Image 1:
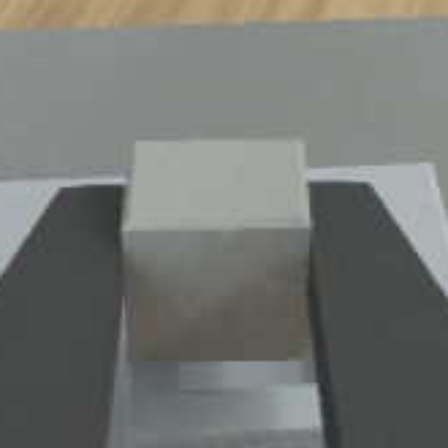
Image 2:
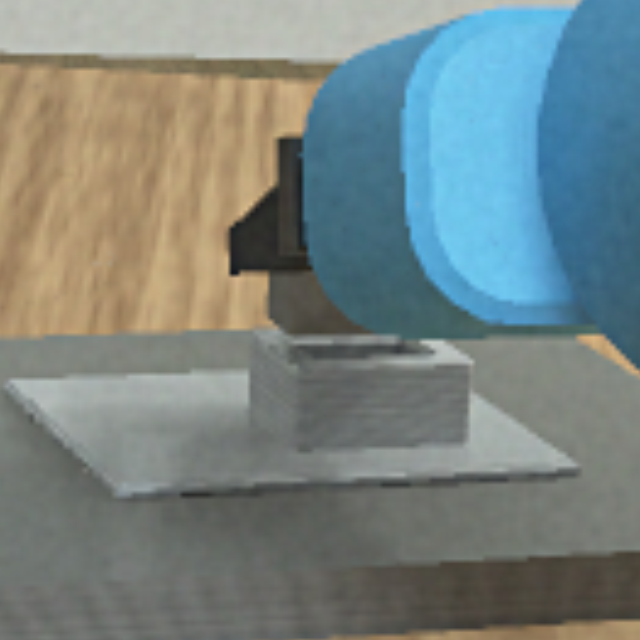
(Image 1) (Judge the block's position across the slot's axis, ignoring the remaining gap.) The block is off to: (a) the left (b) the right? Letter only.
a
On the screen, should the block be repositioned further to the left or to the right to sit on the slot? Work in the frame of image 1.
It should be repositioned further to the right.
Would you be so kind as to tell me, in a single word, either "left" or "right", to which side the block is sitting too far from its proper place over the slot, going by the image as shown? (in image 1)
left
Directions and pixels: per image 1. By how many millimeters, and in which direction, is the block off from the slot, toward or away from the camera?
1 mm toward the camera
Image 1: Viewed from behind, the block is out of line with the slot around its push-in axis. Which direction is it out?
Clockwise
